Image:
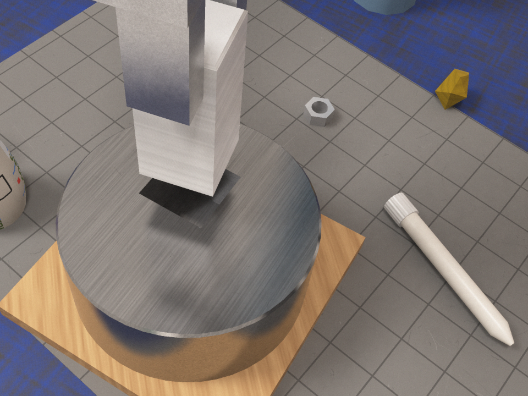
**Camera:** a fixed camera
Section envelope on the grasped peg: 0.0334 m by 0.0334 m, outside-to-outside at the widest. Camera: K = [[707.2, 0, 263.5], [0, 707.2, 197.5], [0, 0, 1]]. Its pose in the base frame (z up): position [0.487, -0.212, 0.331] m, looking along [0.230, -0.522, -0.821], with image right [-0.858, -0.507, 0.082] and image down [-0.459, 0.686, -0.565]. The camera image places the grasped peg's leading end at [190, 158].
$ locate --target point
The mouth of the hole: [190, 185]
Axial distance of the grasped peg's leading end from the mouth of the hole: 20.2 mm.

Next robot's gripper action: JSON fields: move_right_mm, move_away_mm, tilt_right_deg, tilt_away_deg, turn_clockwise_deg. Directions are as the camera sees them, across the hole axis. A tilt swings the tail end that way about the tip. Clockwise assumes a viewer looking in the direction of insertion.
{"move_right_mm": 0.1, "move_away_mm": -0.1, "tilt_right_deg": 0, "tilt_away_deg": -1, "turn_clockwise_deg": 13}

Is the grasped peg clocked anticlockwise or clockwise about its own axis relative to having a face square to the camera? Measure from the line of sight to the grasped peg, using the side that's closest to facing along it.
Clockwise

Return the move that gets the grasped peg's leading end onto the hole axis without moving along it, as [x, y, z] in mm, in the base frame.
[-0.1, 0.0, 0.0]

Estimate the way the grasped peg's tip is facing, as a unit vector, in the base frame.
[-0.01, 0.01, -1.00]

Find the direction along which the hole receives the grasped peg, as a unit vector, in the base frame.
[0.00, 0.00, -1.00]

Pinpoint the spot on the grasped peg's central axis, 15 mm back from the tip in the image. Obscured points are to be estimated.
[190, 136]

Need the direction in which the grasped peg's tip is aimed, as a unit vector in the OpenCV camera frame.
[-0.08, 0.58, 0.81]

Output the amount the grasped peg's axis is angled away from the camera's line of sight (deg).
38

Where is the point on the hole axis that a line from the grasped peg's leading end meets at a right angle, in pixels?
[190, 158]

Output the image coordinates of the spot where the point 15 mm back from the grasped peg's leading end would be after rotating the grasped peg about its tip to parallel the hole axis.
[190, 136]

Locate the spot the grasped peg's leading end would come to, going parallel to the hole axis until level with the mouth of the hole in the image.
[190, 184]

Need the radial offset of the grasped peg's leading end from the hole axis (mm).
0.1
